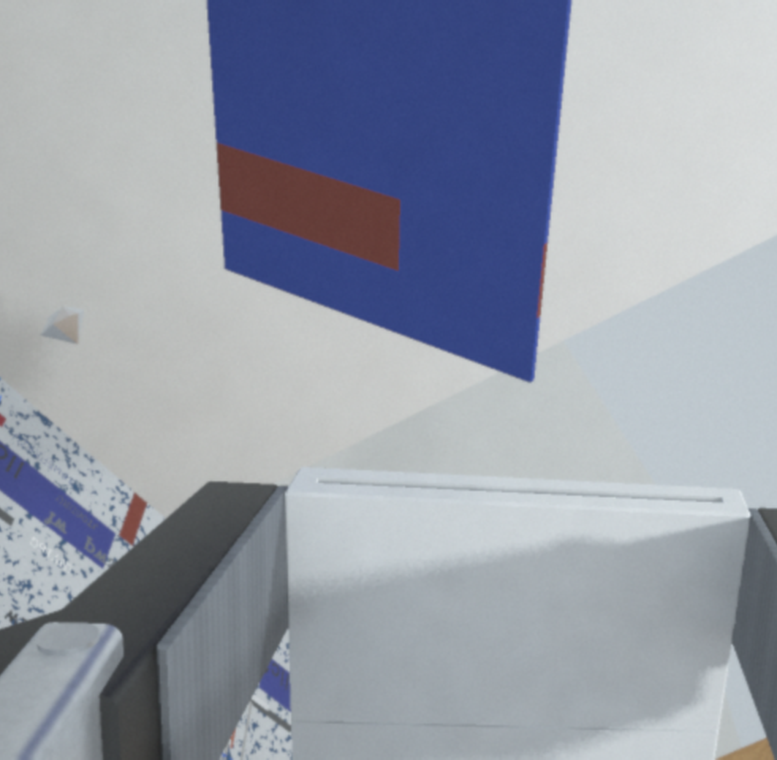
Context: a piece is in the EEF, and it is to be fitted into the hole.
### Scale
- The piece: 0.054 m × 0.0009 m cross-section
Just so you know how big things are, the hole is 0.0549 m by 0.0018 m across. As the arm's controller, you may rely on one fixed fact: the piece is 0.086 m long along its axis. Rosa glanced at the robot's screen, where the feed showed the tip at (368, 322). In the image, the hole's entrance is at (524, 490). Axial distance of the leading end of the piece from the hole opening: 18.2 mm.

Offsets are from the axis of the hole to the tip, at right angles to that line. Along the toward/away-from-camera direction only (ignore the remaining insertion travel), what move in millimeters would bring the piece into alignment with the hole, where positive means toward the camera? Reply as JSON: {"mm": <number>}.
{"mm": 15.5}

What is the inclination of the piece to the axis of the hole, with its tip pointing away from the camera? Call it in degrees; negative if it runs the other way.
9

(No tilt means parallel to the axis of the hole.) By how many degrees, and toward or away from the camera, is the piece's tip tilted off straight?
9 degrees, away from the camera.

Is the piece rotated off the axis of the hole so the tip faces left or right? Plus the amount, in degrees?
1° left

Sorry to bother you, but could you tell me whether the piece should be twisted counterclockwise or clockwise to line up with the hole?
Counterclockwise

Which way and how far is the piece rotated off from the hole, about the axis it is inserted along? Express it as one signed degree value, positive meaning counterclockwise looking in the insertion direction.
-30°
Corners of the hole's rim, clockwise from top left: (322, 477), (717, 496), (720, 502), (319, 483)
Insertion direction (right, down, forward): [-0.09, 0.94, 0.32]
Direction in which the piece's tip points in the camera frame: [-0.13, 0.88, 0.46]
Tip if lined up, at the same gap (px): (532, 362)
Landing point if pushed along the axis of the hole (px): (368, 441)
